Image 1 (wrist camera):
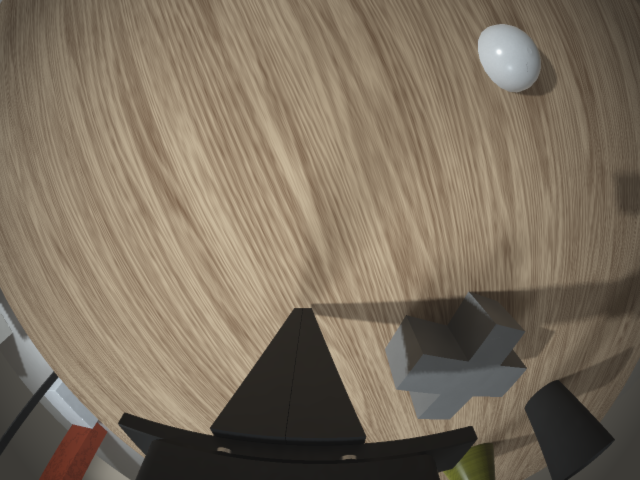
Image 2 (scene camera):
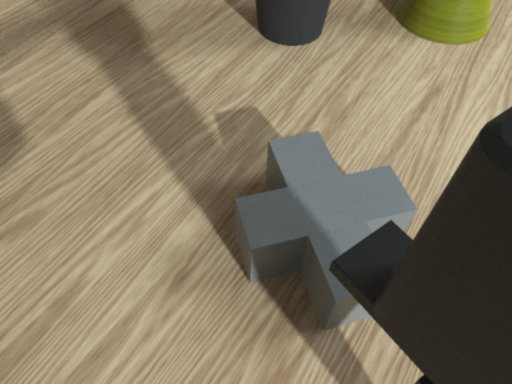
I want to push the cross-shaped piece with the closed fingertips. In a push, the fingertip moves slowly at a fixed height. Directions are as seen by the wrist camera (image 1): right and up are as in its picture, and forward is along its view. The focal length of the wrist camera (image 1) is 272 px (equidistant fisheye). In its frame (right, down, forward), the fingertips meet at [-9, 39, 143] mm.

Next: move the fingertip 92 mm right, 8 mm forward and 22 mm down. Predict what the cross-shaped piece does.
It slides, and turns clockwise by about 10° (seen from above).
